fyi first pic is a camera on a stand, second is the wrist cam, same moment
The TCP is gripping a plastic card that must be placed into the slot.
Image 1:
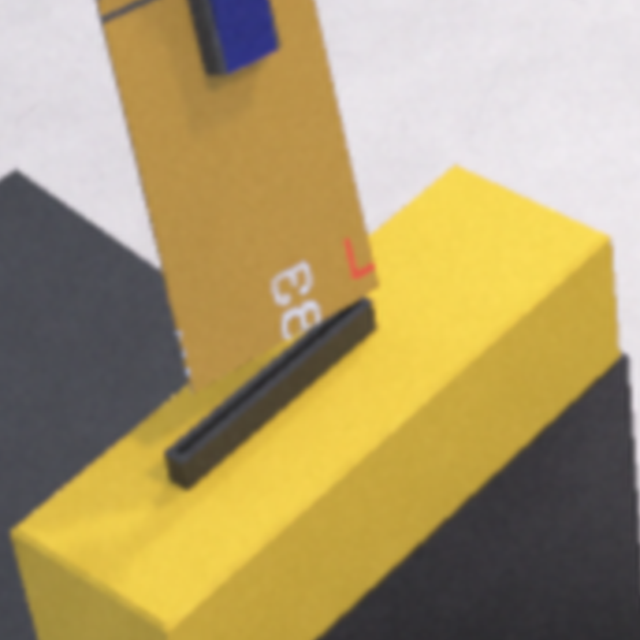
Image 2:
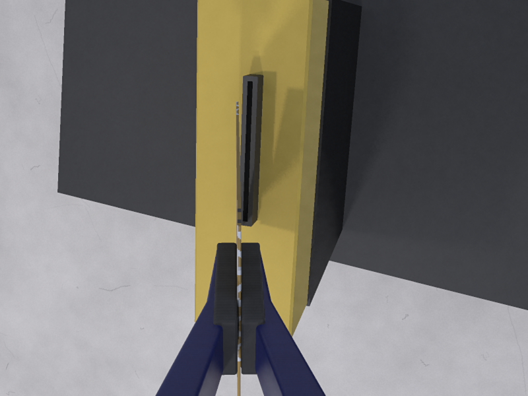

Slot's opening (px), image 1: (270, 375)
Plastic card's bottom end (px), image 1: (288, 338)
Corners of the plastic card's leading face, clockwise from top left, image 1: (196, 389), (372, 289), (375, 290), (199, 390)
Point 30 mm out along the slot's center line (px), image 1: (251, 266)
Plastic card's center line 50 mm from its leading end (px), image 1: (234, 111)
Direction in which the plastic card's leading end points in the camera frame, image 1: [0.22, 0.93, 0.28]
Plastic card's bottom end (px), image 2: (237, 170)
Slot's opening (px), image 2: (247, 153)
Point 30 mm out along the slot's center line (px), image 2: (221, 171)
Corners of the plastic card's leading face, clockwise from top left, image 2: (236, 105), (238, 105), (238, 228), (236, 228)
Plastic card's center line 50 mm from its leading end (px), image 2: (238, 241)
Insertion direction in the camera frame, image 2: [0.26, -0.27, 0.93]
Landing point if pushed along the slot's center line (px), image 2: (243, 165)
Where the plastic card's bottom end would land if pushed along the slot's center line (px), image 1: (292, 364)

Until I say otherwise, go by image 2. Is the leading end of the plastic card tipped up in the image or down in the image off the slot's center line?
Up

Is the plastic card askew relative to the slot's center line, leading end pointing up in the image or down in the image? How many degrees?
Up, 12 degrees

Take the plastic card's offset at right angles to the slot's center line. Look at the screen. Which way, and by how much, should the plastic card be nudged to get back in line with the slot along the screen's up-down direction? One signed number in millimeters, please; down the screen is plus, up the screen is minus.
-4.9 mm

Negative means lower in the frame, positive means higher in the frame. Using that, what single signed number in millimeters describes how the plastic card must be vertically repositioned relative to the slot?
+4.9 mm

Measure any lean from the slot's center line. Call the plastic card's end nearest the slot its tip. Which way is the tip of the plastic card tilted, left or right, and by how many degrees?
Left, 17 degrees

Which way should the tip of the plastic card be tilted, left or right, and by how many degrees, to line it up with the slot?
Right, 17 degrees
